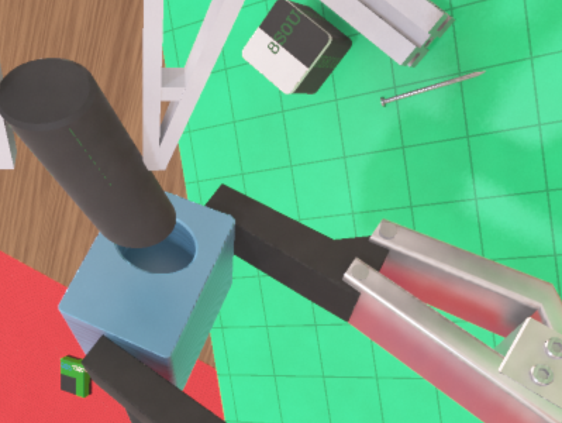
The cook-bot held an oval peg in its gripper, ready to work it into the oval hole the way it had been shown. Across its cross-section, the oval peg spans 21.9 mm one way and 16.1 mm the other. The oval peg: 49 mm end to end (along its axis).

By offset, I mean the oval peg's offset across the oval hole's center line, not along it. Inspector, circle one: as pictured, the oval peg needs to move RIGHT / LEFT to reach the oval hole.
Right
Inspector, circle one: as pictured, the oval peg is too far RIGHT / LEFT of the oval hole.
Left
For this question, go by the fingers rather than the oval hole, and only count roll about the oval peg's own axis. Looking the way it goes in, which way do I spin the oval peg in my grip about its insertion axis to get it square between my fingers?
Counterclockwise
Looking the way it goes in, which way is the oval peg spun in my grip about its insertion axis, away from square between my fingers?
Clockwise
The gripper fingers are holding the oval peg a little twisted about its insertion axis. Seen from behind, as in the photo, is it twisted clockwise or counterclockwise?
Clockwise
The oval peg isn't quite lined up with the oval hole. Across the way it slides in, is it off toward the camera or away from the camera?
toward
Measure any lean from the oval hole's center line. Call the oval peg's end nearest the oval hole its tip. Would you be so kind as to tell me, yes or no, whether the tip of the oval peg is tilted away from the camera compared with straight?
No
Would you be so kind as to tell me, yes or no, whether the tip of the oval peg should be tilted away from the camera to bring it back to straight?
Yes
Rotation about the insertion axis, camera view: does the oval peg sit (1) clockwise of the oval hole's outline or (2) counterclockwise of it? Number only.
1
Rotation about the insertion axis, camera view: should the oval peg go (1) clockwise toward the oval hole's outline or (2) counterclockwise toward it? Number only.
2
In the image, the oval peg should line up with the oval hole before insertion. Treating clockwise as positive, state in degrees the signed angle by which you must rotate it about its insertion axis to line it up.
-2°
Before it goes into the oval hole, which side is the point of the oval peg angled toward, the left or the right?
It's angled toward the right.
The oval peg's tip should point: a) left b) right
a
